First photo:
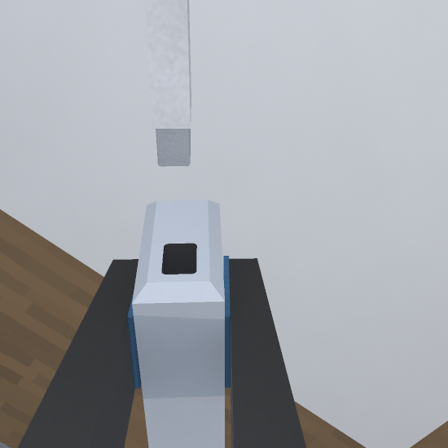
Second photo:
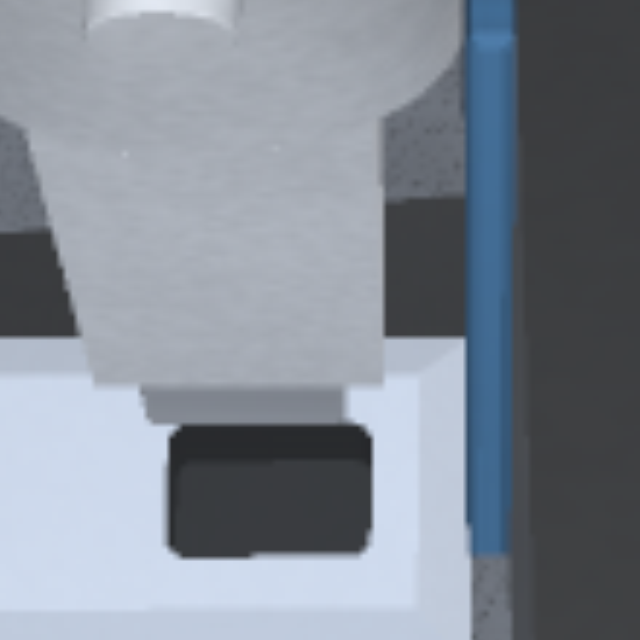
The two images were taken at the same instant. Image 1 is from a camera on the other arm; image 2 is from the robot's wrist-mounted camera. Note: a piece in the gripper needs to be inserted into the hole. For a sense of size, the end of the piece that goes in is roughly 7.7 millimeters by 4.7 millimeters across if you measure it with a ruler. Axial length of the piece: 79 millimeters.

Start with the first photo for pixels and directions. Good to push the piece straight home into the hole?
Yes. It's lined up and straight, so push it straight in.
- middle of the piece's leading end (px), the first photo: (175, 155)
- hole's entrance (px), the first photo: (179, 258)
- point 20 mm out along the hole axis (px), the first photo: (174, 150)
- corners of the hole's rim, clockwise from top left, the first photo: (164, 243), (196, 243), (196, 273), (161, 274)
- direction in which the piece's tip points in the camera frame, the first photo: [-0.01, 0.83, 0.56]
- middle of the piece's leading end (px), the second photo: (248, 367)
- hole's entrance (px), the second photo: (268, 489)
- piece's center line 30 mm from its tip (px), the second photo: (210, 111)
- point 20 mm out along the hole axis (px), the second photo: (248, 364)
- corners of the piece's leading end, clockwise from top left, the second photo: (150, 309), (348, 308), (346, 426), (146, 427)
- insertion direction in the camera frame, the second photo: [-0.02, 0.46, 0.89]
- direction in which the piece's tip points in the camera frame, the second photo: [-0.02, 0.47, 0.88]
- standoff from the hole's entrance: 19.1 mm
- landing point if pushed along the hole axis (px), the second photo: (267, 487)
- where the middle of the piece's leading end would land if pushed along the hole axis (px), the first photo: (180, 258)
